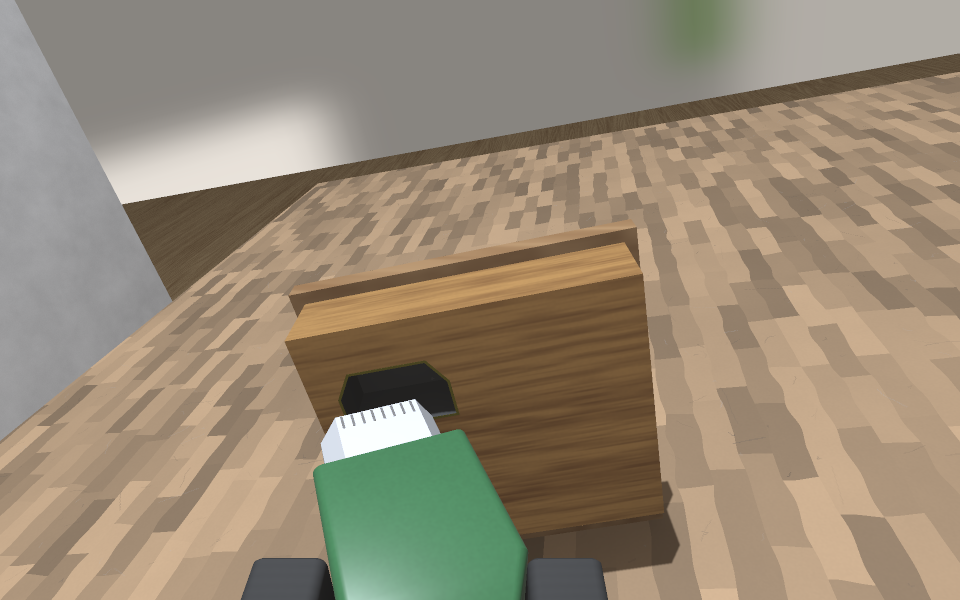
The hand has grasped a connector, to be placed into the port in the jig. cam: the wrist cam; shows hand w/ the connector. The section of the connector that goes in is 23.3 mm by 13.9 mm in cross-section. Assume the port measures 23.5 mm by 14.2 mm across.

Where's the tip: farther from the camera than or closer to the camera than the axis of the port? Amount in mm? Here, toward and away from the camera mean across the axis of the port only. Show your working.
Tip at (378, 433), port at (395, 396)
Gap along the axis ≈ 6.6 mm
Pushed straight in, it lands at (383, 413)
Its miss has a component of 19.1 px farther from the camera
Scale that way ≈ 3.68 px/mm
Offset = 19.1 / 3.68 = 5.2 mm
Answer: 5.2 mm farther
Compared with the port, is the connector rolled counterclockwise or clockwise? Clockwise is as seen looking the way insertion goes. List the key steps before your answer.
Across its tip, its midline runs from (321, 448) to (432, 420)
Matched to the port, that would run from (324, 456) to (430, 412)
So it's rolled about 12° clockwise
Answer: Clockwise
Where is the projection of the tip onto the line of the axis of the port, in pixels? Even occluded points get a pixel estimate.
(391, 416)
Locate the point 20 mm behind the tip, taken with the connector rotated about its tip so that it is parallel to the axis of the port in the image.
(361, 509)
